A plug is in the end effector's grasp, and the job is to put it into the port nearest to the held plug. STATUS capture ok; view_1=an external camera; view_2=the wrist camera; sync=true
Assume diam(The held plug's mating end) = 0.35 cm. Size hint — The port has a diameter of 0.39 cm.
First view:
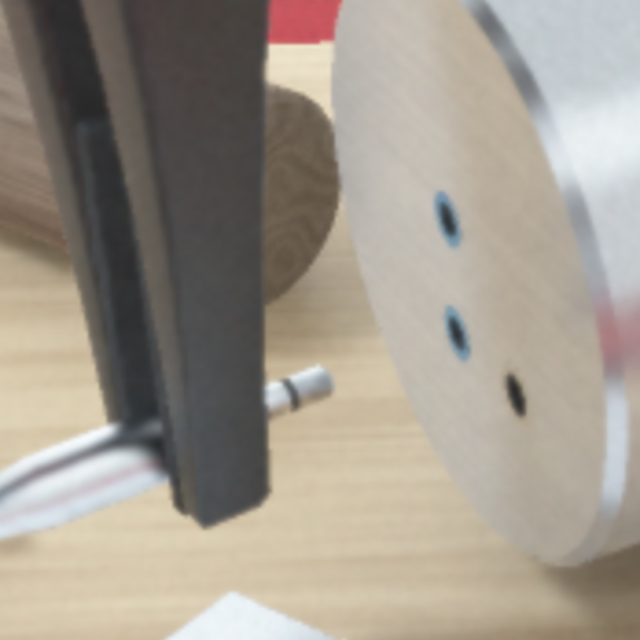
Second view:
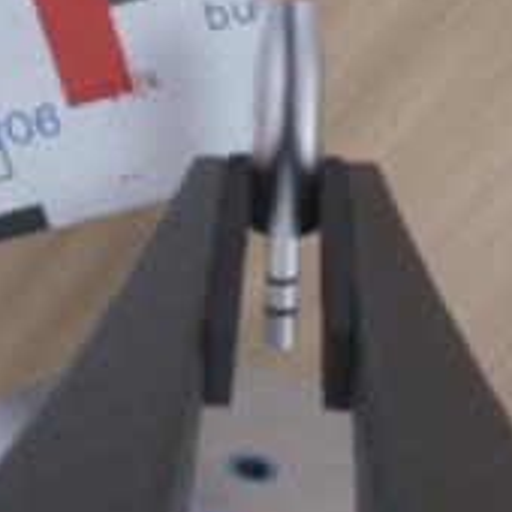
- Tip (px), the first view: (328, 380)
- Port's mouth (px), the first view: (457, 333)
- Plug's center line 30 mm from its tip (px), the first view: (54, 487)
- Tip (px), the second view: (279, 346)
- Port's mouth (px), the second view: (252, 468)
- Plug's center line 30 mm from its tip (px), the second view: (289, 77)
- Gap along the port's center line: 14.4 mm
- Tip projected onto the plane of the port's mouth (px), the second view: (258, 463)
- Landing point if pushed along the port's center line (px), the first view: (455, 340)
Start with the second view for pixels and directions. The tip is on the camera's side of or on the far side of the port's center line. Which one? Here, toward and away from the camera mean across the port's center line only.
Far side
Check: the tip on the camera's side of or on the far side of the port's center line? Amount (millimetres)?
Far side, 1.2 mm
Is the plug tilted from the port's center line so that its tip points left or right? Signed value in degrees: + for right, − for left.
7
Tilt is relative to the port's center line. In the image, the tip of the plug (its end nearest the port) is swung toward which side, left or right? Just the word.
right
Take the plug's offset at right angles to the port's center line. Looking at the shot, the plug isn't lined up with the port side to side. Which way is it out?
Right
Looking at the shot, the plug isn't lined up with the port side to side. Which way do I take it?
Left
